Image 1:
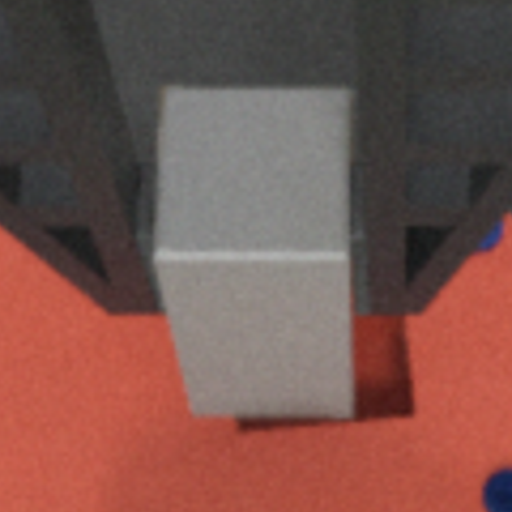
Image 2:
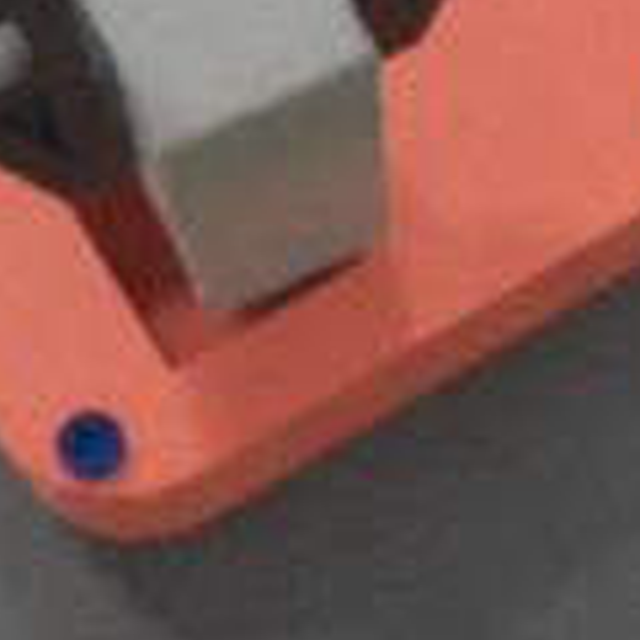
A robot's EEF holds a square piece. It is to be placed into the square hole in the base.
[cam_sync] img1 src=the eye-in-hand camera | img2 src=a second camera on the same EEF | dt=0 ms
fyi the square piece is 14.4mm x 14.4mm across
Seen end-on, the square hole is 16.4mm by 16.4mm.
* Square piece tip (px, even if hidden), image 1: [274, 345]
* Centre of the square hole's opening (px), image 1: [319, 342]
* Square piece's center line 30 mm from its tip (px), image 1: [255, 187]
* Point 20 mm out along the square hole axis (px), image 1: [306, 240]
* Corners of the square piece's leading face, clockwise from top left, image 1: [203, 277], [348, 278], [346, 414], [198, 412]
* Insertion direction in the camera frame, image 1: [0.00, 0.30, 0.95]
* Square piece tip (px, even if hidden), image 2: [259, 195]
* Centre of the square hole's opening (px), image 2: [210, 225]
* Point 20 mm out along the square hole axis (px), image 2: [190, 122]
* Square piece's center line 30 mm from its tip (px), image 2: [221, 22]
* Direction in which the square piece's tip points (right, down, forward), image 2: [0.01, 0.25, 0.97]
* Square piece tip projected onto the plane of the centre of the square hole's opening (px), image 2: [259, 197]
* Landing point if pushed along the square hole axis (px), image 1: [274, 346]
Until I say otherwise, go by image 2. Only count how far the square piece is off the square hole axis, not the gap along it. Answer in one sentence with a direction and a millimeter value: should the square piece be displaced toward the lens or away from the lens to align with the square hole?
It should be displaced 1.6 mm toward the lens.
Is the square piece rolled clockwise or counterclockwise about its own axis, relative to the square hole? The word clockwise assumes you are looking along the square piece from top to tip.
Clockwise
